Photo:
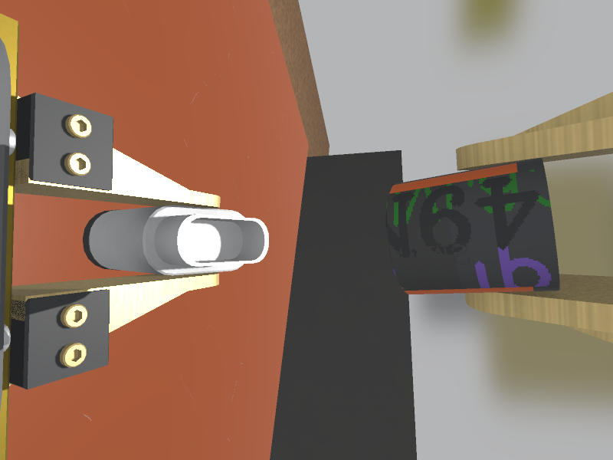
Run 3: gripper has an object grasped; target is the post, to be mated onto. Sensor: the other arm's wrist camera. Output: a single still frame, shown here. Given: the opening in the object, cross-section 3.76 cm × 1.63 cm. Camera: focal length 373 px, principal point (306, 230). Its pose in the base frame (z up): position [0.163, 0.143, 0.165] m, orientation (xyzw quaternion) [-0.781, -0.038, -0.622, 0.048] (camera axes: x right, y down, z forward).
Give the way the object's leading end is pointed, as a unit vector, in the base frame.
[0.31, -0.05, -0.95]

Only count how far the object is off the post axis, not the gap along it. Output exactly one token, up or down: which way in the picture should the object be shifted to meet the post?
down

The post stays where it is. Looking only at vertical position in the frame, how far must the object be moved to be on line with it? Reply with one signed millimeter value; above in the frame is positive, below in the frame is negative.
-2.1 mm

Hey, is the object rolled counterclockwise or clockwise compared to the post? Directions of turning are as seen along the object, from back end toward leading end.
Counterclockwise

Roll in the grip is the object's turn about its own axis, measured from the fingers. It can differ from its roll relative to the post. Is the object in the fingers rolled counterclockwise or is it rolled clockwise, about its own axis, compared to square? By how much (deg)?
Clockwise, 0.1°

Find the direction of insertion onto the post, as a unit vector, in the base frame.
[0.41, 0.06, -0.91]

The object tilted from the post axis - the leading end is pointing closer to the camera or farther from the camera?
Closer

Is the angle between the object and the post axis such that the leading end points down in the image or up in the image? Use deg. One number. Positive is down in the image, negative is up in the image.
5.9

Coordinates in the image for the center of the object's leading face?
(418, 231)

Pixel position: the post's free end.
(228, 240)

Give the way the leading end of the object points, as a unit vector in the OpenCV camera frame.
[-0.85, 0.11, 0.51]

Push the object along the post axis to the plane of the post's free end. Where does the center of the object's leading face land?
(223, 233)
